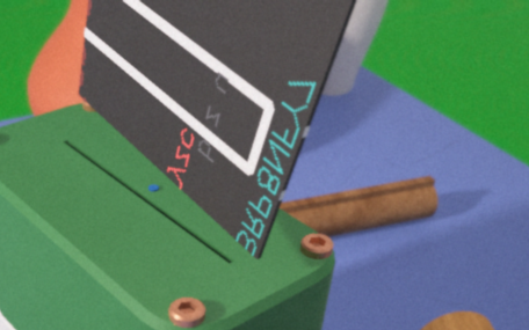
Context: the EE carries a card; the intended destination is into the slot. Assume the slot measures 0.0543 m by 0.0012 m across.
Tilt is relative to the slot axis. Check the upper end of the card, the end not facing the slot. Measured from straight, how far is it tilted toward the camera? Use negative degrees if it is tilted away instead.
3°
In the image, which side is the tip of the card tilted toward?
Left
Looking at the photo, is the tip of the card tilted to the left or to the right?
To the left.
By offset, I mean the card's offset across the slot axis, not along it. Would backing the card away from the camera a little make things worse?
No
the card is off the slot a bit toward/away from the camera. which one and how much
toward, 5.3 mm
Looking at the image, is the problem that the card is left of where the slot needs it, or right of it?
It's right of it.
